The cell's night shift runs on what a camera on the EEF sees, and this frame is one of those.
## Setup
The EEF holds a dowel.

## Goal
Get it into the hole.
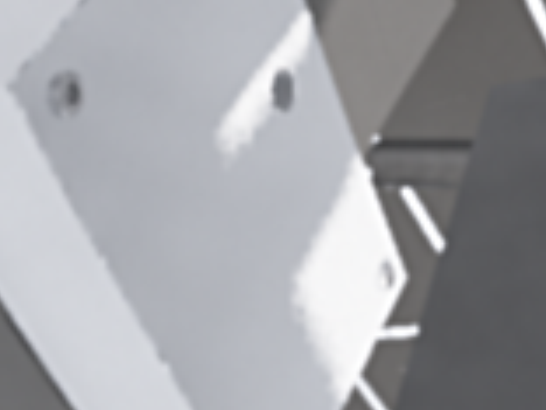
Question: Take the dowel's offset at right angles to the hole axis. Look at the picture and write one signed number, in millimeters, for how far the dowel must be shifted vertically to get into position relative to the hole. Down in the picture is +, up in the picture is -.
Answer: -8 mm

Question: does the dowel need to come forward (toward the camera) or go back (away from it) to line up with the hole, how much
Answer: back, 10 mm
